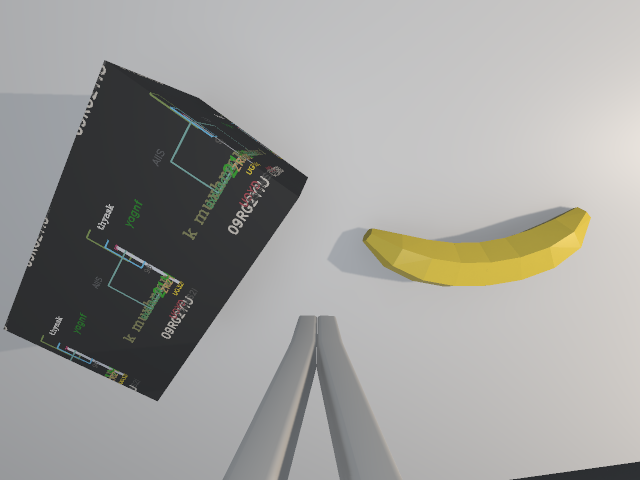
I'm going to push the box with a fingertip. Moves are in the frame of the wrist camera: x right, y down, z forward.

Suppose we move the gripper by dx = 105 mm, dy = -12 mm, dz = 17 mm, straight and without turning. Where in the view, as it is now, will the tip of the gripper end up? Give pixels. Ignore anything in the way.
(514, 297)

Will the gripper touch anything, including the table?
No

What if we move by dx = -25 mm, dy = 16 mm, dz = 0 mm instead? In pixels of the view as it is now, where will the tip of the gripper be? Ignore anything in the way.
(263, 364)

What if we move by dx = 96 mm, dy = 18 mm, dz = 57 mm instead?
(457, 327)

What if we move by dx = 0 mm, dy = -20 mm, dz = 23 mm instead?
(317, 279)

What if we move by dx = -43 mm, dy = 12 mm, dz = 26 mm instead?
(241, 335)

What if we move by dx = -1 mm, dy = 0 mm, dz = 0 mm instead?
(315, 329)

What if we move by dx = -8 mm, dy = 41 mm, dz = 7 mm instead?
(301, 408)
